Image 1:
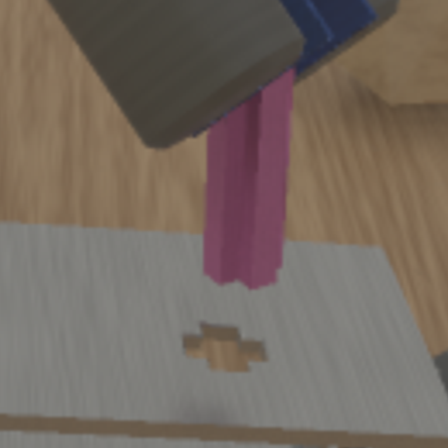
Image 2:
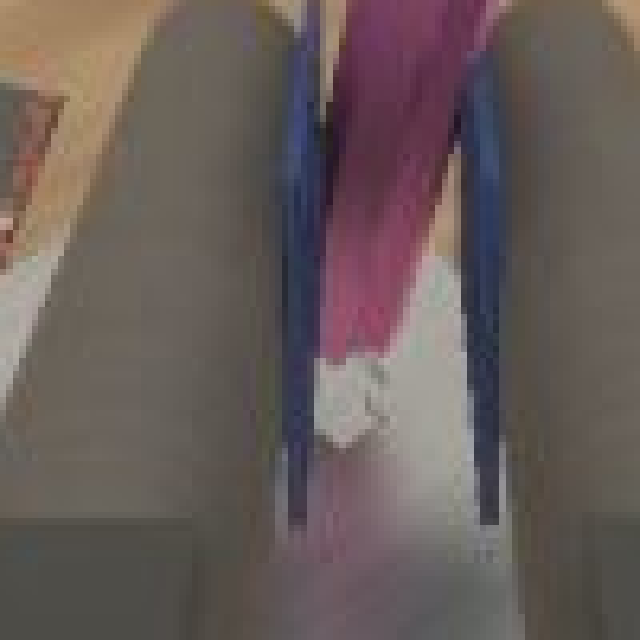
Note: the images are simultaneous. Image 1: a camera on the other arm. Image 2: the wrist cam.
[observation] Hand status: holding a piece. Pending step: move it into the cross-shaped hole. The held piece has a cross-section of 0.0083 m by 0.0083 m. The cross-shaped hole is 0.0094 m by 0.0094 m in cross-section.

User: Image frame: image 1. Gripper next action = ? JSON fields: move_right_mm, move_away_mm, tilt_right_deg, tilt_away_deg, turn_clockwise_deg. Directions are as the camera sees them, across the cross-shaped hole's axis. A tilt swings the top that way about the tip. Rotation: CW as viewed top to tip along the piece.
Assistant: {"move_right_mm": -0.3, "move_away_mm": 1.4, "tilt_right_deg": 6, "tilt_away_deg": 1, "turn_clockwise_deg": 25}
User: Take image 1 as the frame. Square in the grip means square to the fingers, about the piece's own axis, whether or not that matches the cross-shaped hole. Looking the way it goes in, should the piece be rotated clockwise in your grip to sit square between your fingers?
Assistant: No
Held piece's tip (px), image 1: [242, 269]
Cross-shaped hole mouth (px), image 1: [225, 347]
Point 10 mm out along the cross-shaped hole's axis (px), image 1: [239, 271]
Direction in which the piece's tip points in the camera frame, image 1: [0.05, 0.80, 0.60]
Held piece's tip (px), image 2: [346, 316]
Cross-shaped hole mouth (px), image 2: [327, 390]
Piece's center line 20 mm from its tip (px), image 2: [373, 203]
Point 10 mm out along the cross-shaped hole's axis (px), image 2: [330, 332]
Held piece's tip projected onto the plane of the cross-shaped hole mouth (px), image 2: [341, 381]
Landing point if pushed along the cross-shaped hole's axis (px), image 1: [227, 354]
